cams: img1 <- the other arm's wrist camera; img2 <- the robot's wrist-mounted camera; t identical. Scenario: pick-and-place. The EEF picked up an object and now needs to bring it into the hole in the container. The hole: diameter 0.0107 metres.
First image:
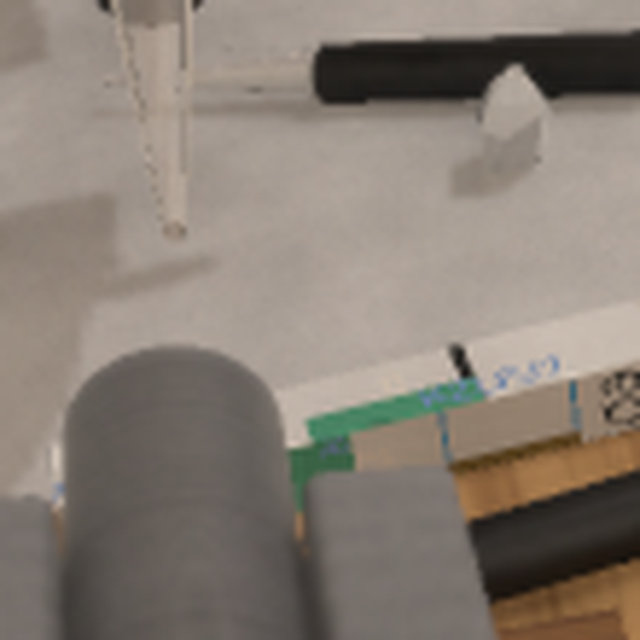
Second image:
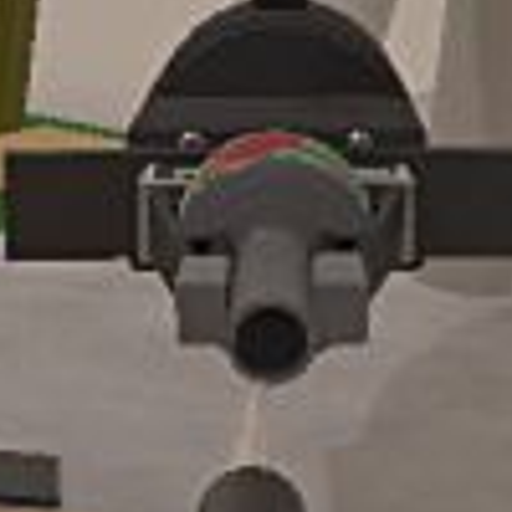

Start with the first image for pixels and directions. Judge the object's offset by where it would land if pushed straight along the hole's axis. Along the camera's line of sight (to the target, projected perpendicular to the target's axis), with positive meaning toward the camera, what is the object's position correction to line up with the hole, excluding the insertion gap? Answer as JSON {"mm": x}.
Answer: {"mm": -0.6}
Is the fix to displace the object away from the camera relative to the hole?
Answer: Yes
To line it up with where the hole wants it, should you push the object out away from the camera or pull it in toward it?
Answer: Push out
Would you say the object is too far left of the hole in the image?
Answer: No
